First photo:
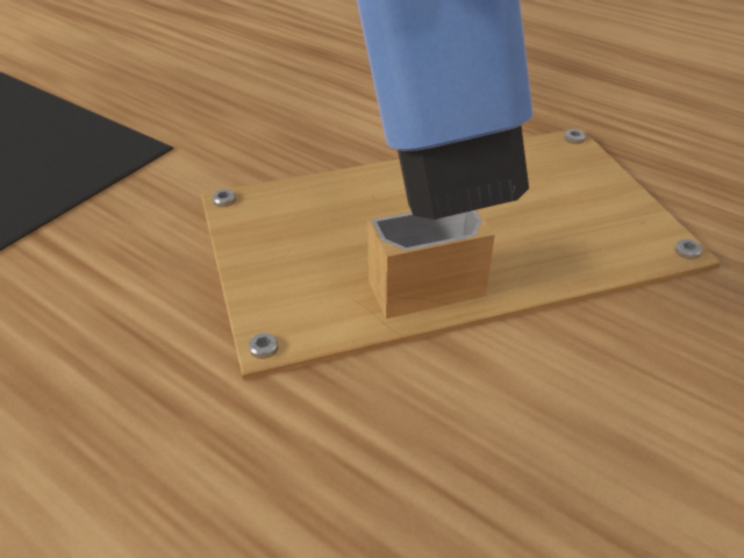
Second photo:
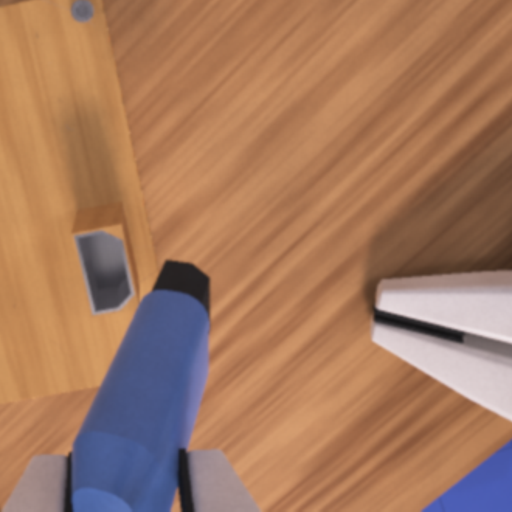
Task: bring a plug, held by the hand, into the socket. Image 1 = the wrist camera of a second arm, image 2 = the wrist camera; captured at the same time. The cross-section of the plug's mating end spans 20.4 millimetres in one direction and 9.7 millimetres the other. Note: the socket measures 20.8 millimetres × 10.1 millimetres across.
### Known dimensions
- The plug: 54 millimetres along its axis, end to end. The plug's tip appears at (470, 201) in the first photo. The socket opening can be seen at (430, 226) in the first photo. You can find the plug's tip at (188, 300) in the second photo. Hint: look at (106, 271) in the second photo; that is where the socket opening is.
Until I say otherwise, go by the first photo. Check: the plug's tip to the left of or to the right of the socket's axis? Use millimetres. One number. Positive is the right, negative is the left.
7
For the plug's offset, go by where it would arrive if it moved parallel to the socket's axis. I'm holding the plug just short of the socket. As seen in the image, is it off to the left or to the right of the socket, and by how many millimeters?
To the right, 7 mm
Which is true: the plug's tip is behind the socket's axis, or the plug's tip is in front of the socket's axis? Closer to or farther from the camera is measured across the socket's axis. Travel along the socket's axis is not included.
in front
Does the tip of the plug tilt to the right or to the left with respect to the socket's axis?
right
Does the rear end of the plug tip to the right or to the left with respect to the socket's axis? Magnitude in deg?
left, 14.1°
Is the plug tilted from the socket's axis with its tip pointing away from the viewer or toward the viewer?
toward
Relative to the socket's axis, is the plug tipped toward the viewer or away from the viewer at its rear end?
away
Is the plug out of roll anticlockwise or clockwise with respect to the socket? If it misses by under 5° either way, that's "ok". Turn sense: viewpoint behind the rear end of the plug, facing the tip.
clockwise
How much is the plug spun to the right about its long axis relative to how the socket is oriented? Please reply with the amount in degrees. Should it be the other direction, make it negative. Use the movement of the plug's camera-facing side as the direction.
-10.3
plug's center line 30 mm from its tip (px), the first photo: (440, 20)
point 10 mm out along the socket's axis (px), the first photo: (433, 187)
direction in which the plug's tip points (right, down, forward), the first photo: [0.20, 0.89, 0.41]
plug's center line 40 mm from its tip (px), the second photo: (134, 448)
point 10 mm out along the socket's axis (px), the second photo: (104, 289)
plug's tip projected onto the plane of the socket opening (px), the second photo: (181, 262)
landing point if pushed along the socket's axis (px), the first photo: (460, 287)
